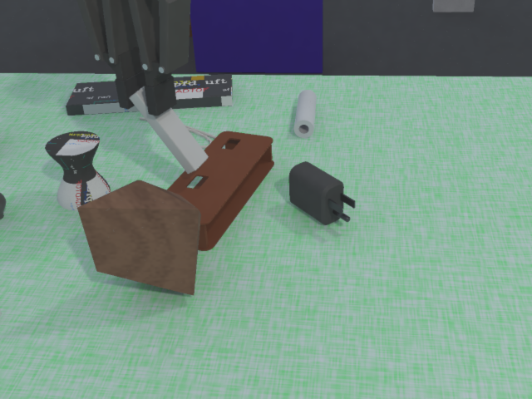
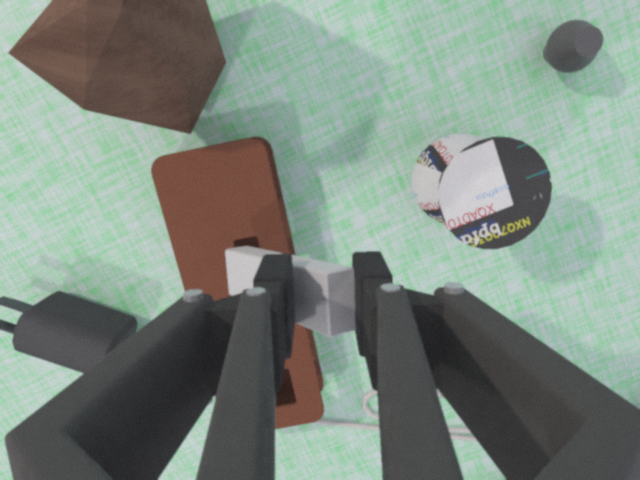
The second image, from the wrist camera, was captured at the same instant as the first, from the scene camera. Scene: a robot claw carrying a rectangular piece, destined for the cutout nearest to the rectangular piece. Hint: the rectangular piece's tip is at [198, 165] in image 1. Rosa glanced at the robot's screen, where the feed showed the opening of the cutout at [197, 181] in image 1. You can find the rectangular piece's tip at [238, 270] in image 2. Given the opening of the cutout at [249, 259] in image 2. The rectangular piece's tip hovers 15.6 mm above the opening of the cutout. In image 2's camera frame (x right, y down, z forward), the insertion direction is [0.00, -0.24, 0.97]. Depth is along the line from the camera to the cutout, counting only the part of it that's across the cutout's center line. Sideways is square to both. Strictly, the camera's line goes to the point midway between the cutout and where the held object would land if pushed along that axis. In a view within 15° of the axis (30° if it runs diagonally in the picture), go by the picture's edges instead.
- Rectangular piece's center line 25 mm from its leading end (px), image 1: [179, 141]

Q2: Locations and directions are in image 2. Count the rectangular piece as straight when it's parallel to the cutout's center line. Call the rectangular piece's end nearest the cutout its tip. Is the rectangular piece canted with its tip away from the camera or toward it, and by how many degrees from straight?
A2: Tip away from the camera, 25°

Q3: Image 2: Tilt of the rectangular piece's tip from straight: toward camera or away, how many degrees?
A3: Away, 25°
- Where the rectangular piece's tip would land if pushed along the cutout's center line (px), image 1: [200, 182]

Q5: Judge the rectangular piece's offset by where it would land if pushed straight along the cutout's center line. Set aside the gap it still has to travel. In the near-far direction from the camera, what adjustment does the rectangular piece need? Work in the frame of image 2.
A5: Move it nearer the camera.

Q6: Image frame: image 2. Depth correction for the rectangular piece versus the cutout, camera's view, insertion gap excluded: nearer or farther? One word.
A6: nearer

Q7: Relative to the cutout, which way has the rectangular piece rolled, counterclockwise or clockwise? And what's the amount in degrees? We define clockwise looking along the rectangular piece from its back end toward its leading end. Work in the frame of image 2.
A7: Clockwise, 10°

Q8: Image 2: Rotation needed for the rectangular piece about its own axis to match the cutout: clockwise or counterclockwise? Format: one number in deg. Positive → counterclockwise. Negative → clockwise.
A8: +10
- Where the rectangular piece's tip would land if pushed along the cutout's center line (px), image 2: [244, 260]
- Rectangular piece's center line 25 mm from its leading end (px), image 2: [264, 278]
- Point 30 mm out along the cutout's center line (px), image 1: [193, 149]
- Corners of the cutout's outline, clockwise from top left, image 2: [232, 240], [257, 235], [267, 277], [242, 282]

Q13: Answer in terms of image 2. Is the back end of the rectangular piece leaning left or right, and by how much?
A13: Right, 25°

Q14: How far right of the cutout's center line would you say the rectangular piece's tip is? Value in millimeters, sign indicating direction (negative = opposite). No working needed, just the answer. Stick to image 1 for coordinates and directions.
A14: +2.4

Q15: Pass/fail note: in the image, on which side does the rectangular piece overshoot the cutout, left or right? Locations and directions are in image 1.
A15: Right
